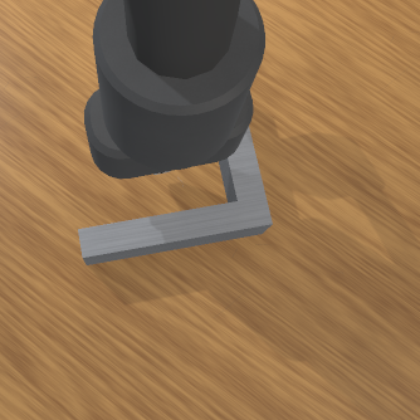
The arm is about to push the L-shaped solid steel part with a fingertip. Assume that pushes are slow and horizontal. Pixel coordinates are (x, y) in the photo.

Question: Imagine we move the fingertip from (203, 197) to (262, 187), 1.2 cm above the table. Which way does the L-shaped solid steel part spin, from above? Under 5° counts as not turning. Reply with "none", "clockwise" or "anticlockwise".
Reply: none
